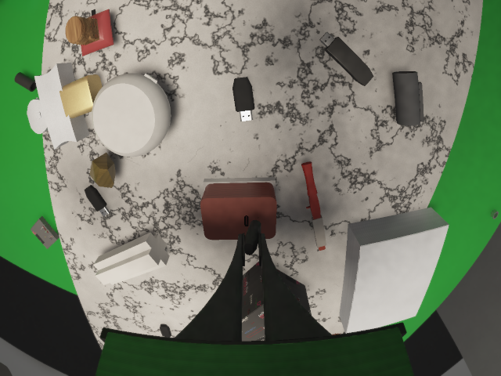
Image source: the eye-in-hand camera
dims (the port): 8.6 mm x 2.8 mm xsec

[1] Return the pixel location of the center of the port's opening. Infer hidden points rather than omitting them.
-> (246, 221)

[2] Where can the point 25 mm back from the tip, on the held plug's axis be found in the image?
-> (249, 245)

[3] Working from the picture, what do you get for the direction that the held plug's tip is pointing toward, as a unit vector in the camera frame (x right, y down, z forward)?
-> [0.20, -0.41, 0.89]

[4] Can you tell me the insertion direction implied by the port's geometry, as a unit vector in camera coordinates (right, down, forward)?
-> [-0.01, -0.43, 0.90]

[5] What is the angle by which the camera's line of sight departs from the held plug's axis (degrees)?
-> 34 deg

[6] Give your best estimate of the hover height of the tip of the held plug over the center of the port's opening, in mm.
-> 4.4 mm

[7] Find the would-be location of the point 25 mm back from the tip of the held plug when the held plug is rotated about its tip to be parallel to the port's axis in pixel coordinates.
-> (259, 246)

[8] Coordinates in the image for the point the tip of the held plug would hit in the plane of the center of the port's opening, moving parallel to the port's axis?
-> (257, 218)

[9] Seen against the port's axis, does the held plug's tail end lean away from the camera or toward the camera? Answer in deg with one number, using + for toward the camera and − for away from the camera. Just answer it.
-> +1

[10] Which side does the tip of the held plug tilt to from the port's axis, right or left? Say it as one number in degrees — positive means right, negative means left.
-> +12

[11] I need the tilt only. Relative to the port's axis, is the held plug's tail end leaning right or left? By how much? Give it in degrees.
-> left, 12 deg

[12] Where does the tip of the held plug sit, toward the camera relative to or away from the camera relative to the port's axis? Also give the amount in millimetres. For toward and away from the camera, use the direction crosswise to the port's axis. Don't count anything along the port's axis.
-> toward, 1.9 mm

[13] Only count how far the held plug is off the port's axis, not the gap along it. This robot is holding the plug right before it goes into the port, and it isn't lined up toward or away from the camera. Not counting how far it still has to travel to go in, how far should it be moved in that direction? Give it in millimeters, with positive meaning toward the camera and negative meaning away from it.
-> -1.9 mm

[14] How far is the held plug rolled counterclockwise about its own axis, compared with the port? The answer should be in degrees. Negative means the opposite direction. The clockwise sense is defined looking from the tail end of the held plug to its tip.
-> 0

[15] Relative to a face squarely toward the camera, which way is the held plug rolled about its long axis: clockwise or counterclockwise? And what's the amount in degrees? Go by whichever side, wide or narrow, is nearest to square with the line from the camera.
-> counterclockwise, 16 deg
